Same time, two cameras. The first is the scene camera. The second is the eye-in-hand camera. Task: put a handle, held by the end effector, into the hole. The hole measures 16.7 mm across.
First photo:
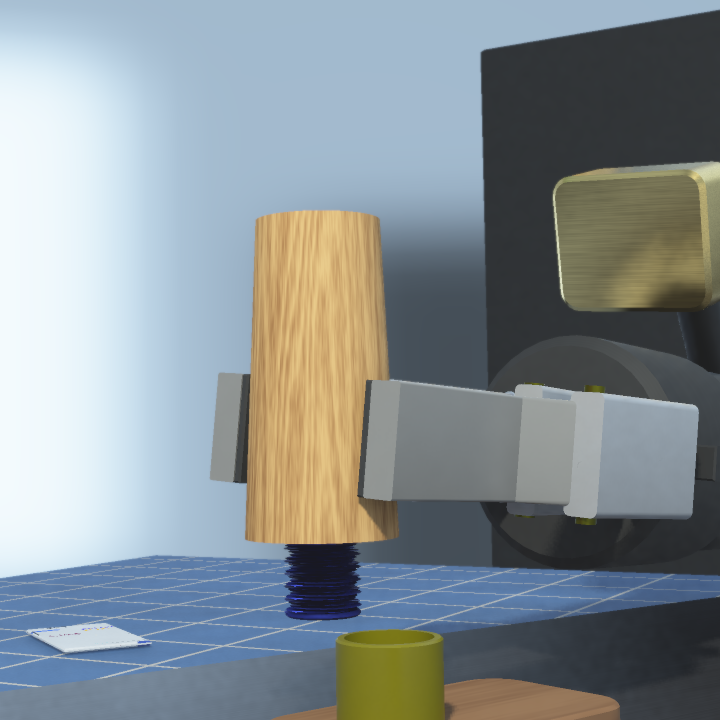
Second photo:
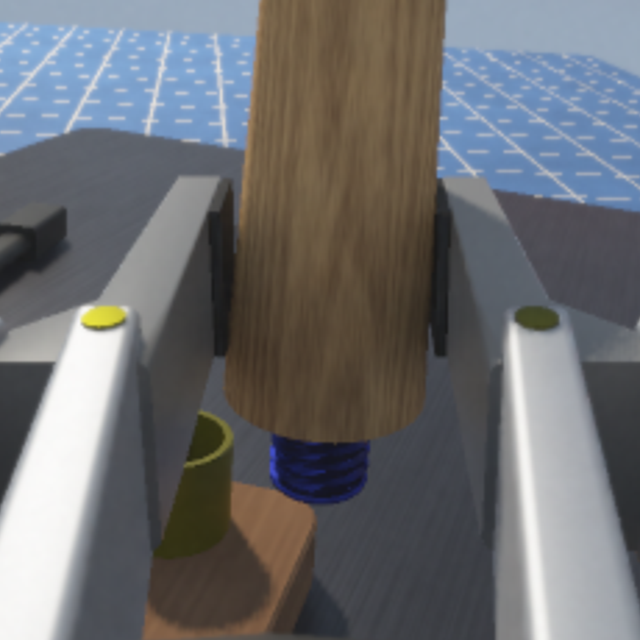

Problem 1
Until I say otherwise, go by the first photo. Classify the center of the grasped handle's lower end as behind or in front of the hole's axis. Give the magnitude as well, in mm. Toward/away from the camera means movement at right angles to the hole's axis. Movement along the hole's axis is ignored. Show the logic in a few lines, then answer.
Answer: The first photo: bottom at (323, 615), hole at (389, 637)
The second photo: bottom at (318, 478), hole at (175, 436)
Let g be the gap along the axis, d the offset away from the first photo's camera, and s the offset to the right in the first photo
s ≈ -12.7 mm
In the first photo it looks 4.5 mm out along the axis: 0.99 g + 0.15 d = 4.5
In the second photo it looks -6.8 mm out along the axis: 0.86 g - 0.45 d - 0.25 s = -6.8
Solving: g = 0.9 mm, d = 23.9 mm
Answer: 23.9 mm behind
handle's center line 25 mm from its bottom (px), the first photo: (321, 491)
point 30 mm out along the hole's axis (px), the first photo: (386, 474)
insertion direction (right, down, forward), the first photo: [0.02, 1.00, -0.05]
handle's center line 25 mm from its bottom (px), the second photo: (328, 334)
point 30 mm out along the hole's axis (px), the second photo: (181, 271)
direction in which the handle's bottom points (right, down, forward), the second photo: [-0.07, 0.96, 0.25]
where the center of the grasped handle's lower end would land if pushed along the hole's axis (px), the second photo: (317, 483)
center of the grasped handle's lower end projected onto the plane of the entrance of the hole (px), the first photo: (323, 619)
